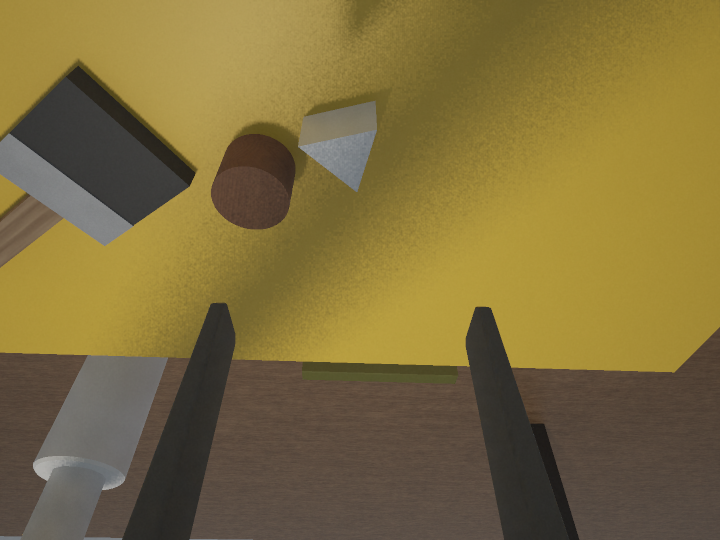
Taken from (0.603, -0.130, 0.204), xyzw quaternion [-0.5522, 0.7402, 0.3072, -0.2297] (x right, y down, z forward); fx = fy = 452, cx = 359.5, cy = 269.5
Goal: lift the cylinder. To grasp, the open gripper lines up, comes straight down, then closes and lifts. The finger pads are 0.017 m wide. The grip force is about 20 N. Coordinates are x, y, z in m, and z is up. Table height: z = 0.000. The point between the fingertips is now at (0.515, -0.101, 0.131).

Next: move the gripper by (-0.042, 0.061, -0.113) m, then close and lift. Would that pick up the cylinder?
No.

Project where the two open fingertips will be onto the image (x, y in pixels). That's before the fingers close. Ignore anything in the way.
(207, 219) and (326, 221)

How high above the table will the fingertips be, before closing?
0.018 m
